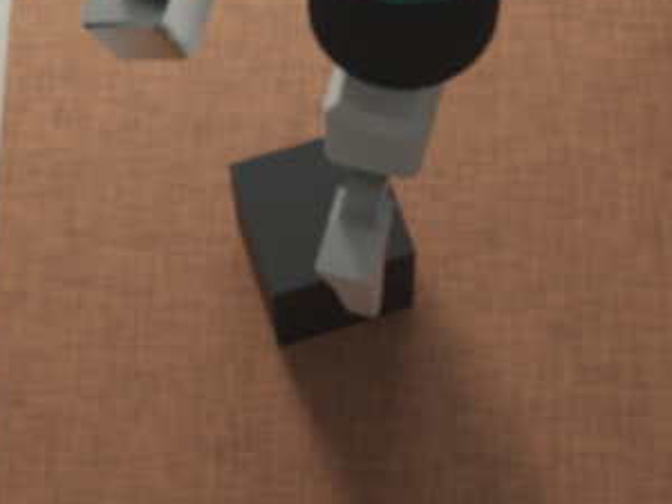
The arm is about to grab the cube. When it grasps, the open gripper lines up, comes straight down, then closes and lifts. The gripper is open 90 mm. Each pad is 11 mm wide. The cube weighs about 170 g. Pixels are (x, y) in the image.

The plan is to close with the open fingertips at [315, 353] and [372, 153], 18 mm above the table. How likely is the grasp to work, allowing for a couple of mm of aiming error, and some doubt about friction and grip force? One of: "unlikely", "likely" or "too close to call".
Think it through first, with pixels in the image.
Way in: clear.
The fingers overlap it by 40 mm from their tips.
Width at the pads: 70 mm
Once gripped, the pads press on it about 15° from head-on.
Weight: about 170 g
Center of mass: [323, 237], 11 mm horizontally from the middle of where it's gripped
The pads can hold that.
Answer: likely
